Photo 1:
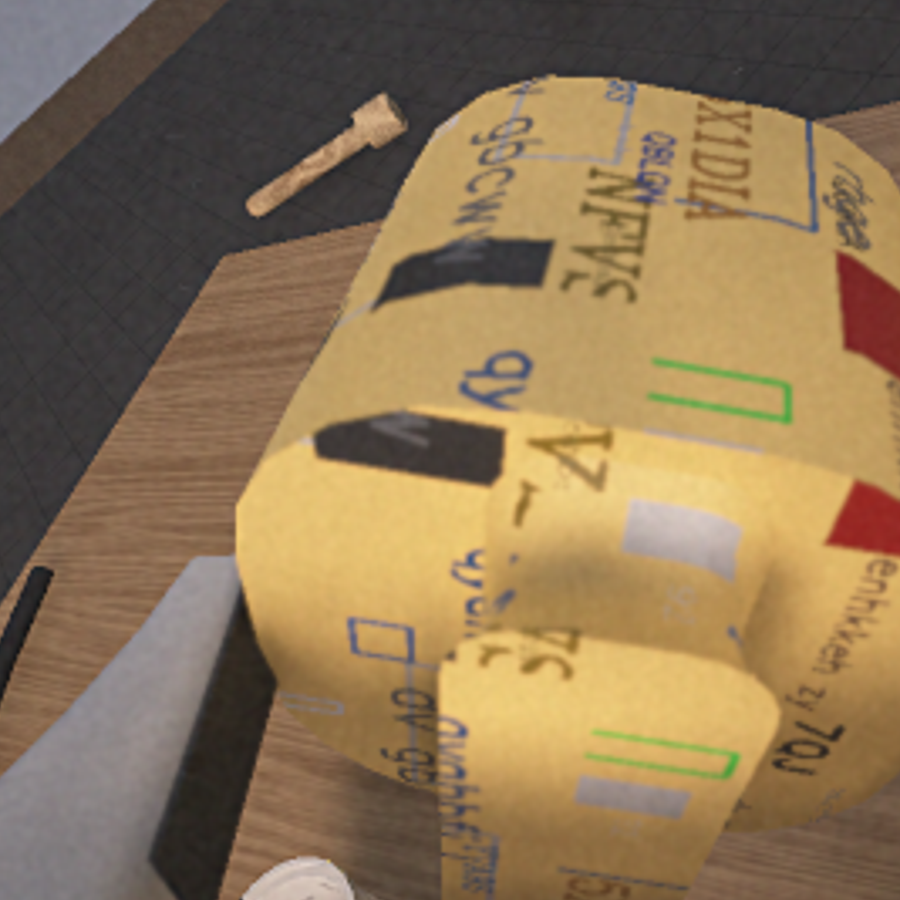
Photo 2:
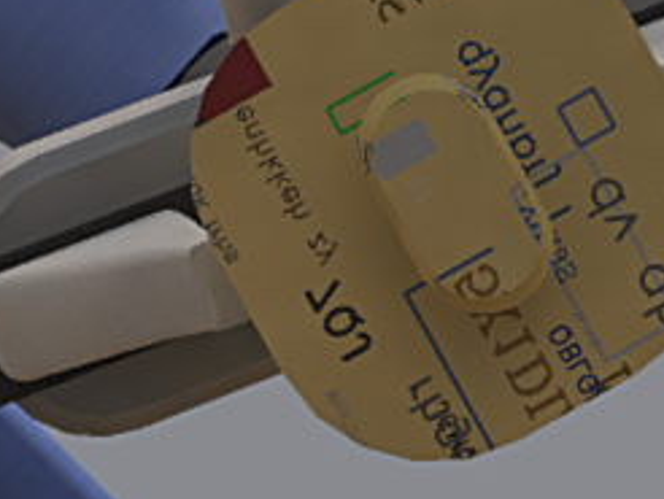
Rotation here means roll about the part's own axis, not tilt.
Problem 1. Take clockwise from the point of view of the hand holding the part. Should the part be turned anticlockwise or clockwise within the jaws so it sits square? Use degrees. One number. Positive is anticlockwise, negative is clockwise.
8
